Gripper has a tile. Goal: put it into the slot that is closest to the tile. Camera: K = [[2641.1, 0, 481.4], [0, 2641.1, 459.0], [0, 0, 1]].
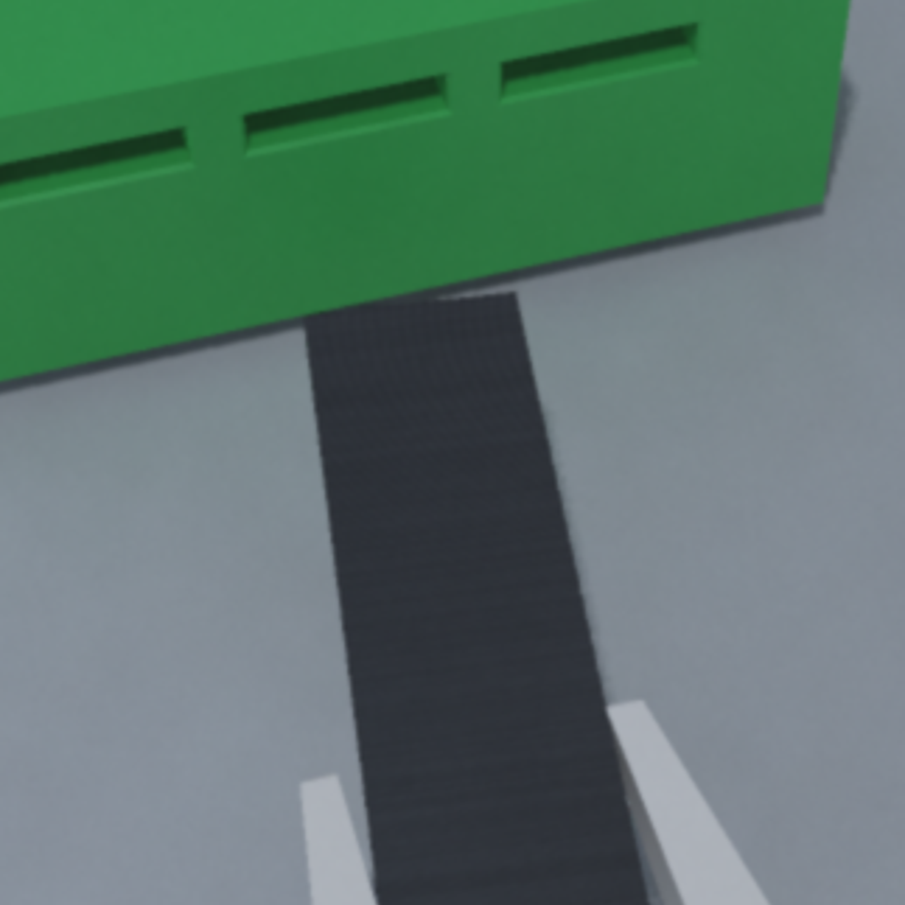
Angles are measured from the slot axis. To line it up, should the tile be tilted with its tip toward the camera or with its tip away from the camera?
Tilt it 9° with its tip toward the camera.
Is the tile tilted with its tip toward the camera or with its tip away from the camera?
It's tilted 9° with its tip away from the camera.
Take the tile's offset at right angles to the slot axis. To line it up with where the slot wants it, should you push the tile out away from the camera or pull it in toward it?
Push out
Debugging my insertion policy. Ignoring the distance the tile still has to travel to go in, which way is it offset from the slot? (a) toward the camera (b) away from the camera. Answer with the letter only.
a
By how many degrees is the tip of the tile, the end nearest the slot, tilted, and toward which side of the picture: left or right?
6° to the right
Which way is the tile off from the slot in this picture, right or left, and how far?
Left, 1.1 mm
